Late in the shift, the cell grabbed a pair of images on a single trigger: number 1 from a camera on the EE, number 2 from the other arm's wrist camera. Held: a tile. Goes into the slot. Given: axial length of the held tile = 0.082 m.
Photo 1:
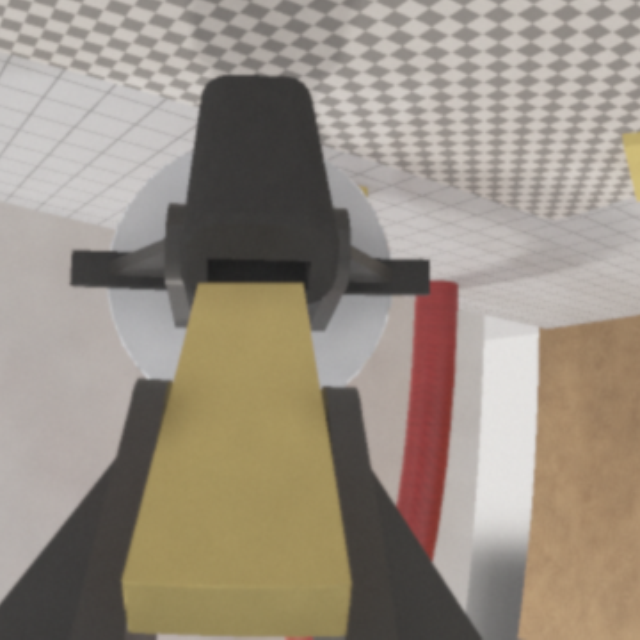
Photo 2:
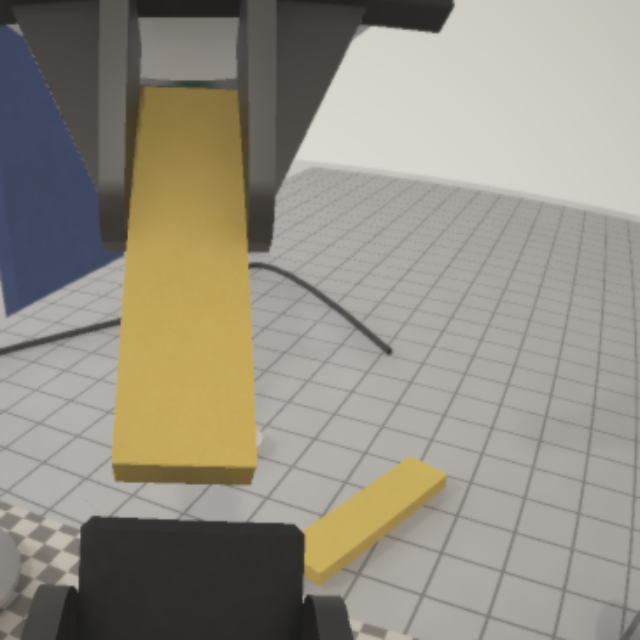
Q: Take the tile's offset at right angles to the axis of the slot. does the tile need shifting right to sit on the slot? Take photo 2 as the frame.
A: yes
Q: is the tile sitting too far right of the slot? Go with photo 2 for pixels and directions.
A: no
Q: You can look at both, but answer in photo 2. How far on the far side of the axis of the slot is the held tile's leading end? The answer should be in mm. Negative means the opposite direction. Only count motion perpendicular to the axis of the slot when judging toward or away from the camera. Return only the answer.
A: -1.3
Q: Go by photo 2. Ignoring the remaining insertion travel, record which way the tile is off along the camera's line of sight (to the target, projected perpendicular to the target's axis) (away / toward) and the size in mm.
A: Toward, 1.3 mm
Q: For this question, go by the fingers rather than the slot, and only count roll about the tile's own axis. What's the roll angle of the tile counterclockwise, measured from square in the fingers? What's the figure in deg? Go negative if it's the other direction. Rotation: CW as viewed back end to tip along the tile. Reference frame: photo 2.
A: +2
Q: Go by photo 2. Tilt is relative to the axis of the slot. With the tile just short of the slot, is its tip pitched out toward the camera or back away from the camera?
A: Out toward the camera
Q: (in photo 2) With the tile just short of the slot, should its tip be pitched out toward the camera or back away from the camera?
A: Back away from the camera
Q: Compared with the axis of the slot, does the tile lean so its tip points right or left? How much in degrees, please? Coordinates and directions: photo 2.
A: 1° right
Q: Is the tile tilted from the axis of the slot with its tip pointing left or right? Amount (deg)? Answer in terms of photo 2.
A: 1° right
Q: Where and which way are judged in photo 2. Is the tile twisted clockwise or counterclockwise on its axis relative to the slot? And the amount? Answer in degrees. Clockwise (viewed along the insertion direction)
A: 2° counterclockwise
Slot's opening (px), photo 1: (258, 274)
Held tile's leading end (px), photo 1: (250, 299)
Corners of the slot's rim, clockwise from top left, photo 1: (207, 258), (311, 261), (308, 290), (207, 287)
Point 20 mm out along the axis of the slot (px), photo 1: (259, 345)
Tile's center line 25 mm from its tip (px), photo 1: (248, 353)
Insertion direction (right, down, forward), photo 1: [0.02, -0.54, 0.84]
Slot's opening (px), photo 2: (192, 520)
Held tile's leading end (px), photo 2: (183, 475)
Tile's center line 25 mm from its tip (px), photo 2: (185, 324)
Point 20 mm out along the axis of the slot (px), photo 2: (198, 377)
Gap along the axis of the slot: 6.1 mm
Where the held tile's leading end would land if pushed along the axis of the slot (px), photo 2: (181, 519)
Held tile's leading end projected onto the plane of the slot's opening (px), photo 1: (250, 279)
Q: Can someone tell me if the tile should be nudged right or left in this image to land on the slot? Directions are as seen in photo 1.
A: It should be nudged right.
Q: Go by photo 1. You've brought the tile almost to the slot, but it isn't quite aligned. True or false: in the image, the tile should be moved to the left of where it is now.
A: False
